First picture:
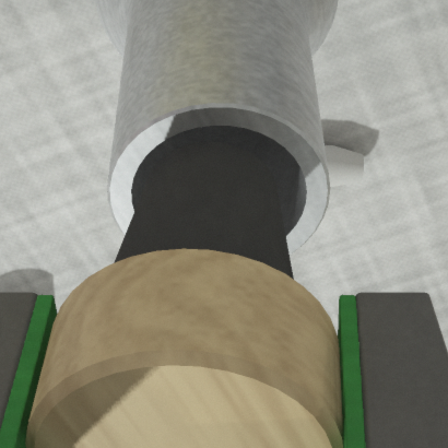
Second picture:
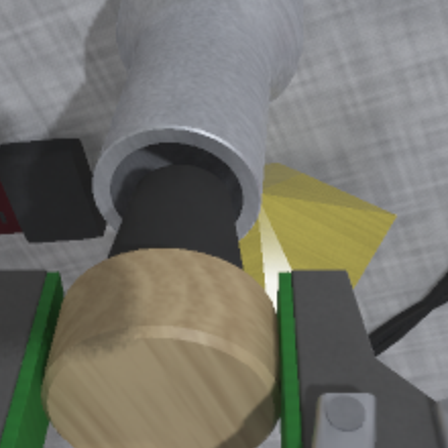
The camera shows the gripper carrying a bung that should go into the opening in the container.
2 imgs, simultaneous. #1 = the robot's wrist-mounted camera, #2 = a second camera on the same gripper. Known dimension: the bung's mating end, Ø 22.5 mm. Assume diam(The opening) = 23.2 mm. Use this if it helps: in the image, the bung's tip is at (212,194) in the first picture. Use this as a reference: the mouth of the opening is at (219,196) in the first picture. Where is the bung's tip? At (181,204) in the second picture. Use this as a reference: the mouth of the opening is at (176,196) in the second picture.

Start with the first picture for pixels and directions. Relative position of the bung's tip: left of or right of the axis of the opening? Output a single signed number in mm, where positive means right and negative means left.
-1.0

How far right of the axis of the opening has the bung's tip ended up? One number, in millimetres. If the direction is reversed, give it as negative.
-1.0

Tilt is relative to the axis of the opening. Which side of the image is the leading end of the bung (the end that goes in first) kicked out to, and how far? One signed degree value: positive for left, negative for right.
-4°

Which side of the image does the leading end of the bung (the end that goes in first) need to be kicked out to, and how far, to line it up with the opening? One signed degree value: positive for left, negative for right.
4°
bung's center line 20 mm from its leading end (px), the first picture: (201,304)
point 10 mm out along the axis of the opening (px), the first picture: (220,247)
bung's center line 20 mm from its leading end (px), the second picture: (173,288)
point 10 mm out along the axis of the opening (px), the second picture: (168,235)
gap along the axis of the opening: 0.7 mm
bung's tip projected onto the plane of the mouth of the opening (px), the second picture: (182,201)
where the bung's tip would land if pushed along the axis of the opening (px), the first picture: (212,191)
